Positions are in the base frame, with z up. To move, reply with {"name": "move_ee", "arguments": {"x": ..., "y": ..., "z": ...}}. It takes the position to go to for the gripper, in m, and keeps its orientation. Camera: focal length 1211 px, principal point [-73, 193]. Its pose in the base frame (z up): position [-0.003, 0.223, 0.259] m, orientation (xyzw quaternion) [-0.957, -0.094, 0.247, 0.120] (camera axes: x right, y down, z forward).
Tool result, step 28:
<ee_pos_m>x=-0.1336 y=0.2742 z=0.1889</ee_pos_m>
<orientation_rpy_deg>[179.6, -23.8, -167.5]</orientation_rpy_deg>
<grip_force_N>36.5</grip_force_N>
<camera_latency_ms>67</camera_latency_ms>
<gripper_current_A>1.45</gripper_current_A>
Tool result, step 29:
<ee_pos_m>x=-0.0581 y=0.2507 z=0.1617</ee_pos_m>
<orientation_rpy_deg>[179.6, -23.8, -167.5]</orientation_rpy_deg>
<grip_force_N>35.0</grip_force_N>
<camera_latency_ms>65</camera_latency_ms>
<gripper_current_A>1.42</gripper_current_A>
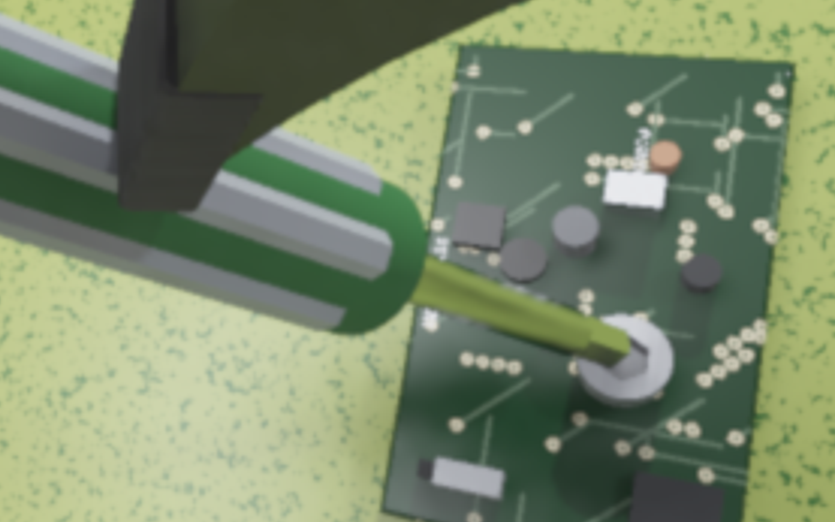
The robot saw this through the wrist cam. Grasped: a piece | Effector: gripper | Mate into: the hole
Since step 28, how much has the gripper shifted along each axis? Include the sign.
x=0.0755 y=-0.0235 z=-0.0272
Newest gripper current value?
1.42 A
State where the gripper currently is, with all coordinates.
x=-0.0581 y=0.2507 z=0.1617
